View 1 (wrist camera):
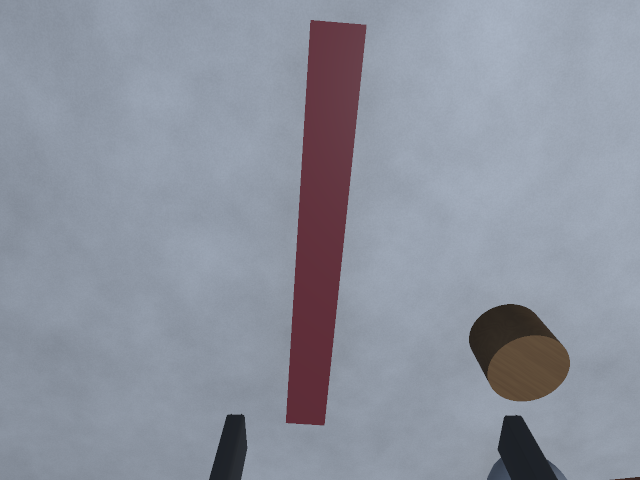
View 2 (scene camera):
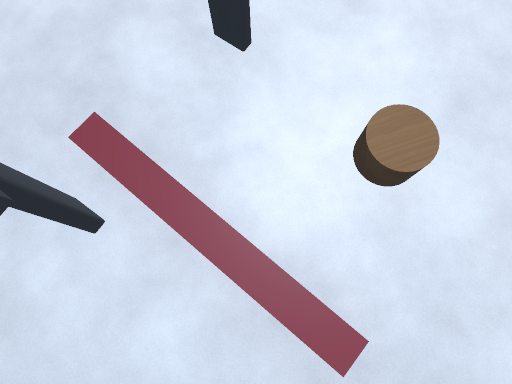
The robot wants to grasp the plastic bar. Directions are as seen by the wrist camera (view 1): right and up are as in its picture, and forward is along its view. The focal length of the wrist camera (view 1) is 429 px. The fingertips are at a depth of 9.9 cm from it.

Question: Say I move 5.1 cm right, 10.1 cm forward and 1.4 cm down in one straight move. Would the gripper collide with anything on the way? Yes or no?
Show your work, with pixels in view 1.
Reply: Path of the gripper's tip: [372, 429] to [454, 364]
Height above the table: 13.0 cm to 4.1 cm
Nothing is in the way.
Answer: No
